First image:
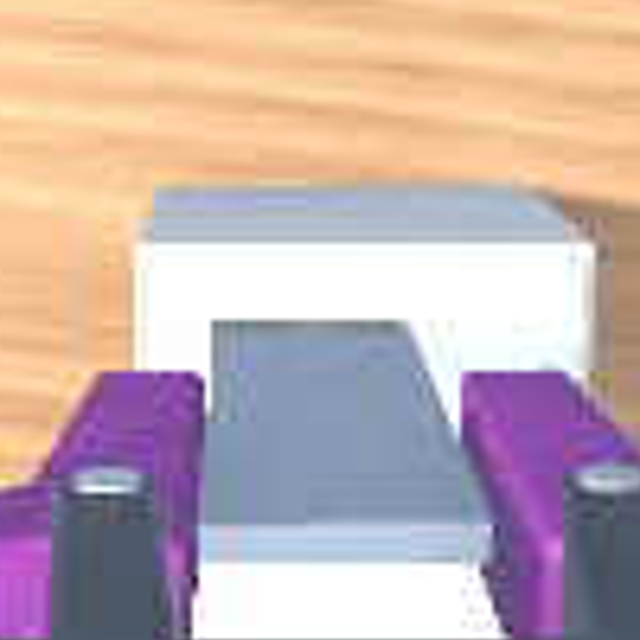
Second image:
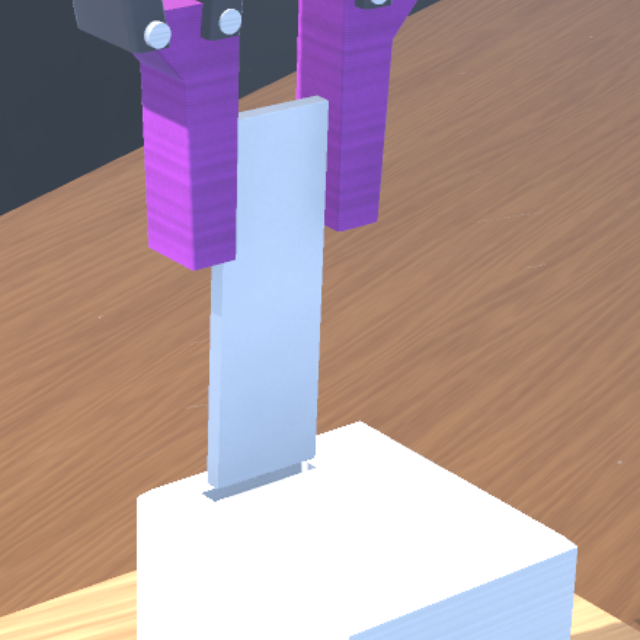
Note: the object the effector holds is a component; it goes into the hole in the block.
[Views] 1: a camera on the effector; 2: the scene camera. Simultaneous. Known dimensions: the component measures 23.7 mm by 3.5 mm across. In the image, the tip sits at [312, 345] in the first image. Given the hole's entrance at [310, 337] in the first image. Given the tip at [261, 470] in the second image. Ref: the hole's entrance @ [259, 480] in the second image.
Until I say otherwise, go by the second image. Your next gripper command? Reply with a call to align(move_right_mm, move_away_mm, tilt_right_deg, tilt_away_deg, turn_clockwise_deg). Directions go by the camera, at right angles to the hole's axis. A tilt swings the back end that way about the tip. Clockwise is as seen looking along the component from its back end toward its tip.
align(-0.5, 0.3, 0, 0, 0)
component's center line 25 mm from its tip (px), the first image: [321, 396]
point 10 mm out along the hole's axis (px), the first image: [313, 355]
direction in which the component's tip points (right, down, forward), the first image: [-0.01, -0.13, 0.99]
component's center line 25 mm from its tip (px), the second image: [265, 353]
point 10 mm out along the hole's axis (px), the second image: [260, 433]
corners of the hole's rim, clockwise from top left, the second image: [200, 492], [301, 458], [316, 467], [214, 502]
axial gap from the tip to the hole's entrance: 2.2 mm
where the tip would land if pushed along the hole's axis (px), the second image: [261, 480]
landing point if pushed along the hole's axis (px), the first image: [312, 341]
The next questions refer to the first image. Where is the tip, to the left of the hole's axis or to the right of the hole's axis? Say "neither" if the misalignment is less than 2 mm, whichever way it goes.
neither
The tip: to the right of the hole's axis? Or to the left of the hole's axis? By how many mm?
right, 0.2 mm
